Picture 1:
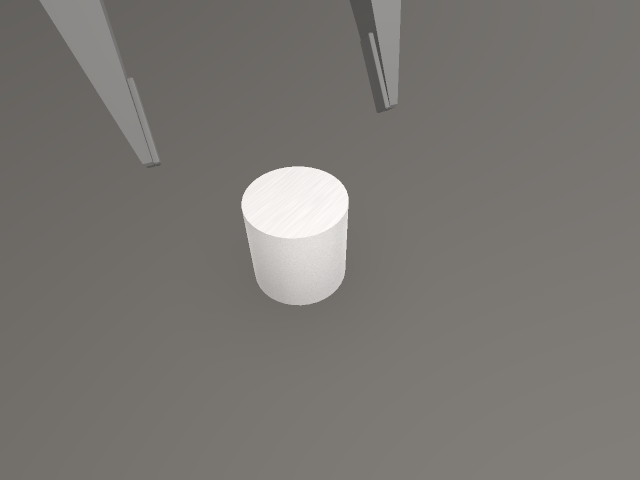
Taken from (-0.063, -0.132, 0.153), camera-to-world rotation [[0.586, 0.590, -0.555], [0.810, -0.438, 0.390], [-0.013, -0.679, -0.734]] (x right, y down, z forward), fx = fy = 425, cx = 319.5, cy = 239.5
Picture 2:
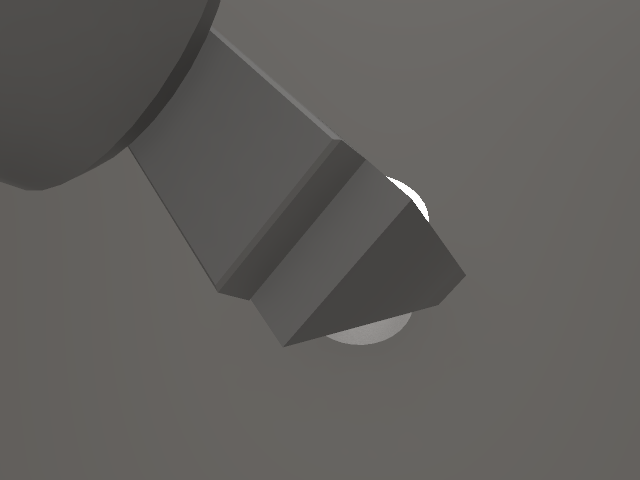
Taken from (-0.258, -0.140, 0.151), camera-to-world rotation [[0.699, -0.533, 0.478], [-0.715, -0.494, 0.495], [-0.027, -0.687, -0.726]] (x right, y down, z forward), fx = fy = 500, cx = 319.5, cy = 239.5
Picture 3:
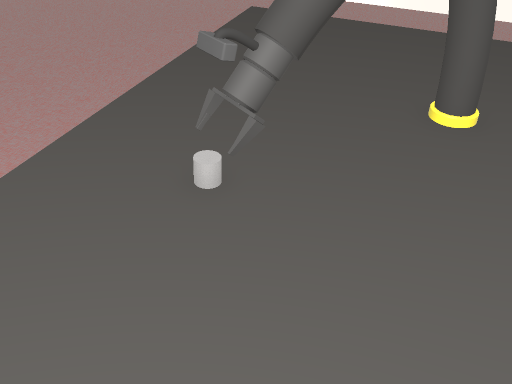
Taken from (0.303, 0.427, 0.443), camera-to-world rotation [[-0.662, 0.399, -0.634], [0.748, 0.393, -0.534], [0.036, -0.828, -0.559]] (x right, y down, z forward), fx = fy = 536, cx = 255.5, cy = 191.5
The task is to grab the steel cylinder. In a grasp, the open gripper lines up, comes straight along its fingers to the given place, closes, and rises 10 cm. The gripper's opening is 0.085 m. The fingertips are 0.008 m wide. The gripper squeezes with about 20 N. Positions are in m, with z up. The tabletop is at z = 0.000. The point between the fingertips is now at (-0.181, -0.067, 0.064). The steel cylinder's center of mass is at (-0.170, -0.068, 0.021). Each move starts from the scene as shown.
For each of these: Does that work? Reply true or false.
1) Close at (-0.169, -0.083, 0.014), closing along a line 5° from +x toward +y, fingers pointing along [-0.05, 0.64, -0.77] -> false
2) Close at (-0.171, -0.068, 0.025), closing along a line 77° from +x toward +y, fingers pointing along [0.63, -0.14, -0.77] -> true
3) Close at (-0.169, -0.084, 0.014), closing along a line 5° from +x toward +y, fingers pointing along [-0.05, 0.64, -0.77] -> false
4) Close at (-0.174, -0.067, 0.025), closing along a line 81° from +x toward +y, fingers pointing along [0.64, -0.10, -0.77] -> true
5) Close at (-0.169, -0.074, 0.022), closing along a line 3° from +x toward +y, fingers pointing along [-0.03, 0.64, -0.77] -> true
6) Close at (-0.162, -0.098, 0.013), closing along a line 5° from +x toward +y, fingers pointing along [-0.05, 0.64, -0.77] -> false
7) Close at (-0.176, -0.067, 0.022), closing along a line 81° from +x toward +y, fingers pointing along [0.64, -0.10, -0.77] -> true
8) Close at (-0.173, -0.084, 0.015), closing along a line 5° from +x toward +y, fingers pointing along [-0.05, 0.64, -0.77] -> false
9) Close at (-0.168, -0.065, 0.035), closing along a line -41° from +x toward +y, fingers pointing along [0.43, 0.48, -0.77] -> true
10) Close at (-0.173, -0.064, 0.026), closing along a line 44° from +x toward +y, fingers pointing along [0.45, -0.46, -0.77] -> true
